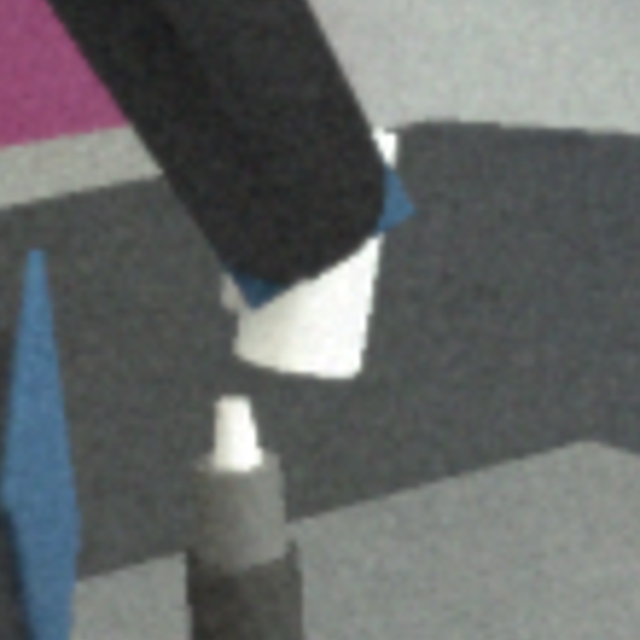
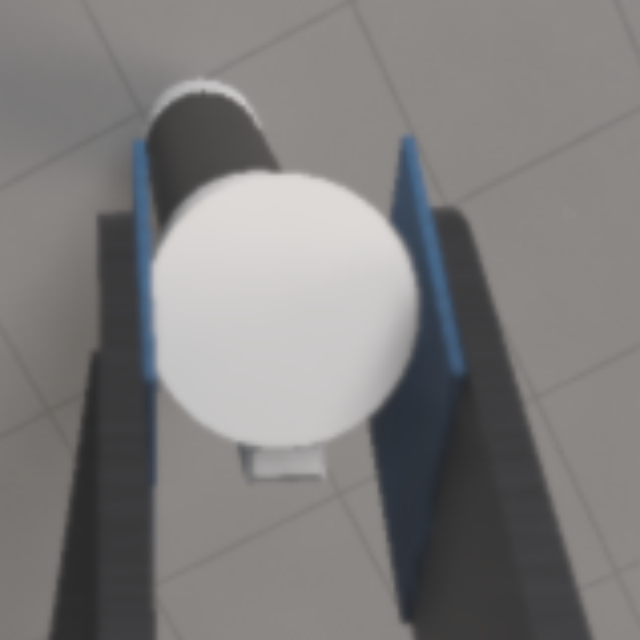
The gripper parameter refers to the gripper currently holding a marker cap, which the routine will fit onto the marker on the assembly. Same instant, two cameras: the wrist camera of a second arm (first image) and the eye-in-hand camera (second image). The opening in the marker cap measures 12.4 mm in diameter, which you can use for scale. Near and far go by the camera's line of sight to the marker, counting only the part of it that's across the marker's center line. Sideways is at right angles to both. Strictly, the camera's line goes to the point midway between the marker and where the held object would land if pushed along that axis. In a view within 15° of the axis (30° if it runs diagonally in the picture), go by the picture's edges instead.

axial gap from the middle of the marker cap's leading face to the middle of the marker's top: 3.7 mm
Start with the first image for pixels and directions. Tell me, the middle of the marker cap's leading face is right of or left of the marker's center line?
right
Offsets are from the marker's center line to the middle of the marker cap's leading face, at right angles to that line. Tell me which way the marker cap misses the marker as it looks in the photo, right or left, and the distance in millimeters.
Right, 8.2 millimeters
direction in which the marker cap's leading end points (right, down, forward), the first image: [-0.15, 0.95, 0.28]
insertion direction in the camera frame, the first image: [0.04, 0.93, 0.36]
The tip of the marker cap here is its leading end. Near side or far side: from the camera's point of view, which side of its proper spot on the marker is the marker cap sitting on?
Far side
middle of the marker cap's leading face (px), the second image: (256, 279)
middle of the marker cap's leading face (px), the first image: (296, 362)
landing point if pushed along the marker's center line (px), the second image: (251, 267)
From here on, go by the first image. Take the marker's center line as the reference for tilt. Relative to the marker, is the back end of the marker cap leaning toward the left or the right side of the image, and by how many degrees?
Toward the right side, 11 degrees
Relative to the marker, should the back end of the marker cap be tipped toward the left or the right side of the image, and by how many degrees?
Toward the left side, 11 degrees
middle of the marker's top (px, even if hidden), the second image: (281, 373)
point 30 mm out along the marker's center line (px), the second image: (335, 528)
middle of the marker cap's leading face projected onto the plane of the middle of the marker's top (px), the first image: (298, 390)
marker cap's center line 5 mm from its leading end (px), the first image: (302, 322)
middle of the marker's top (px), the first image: (232, 401)
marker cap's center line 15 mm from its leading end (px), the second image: (267, 294)
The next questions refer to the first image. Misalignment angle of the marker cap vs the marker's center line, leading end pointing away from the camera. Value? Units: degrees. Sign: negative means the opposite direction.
-4
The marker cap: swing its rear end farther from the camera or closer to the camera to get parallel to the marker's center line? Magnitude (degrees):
4° closer
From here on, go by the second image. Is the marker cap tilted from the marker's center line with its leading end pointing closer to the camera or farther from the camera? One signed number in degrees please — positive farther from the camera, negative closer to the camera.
12
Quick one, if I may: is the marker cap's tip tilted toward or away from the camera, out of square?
Away
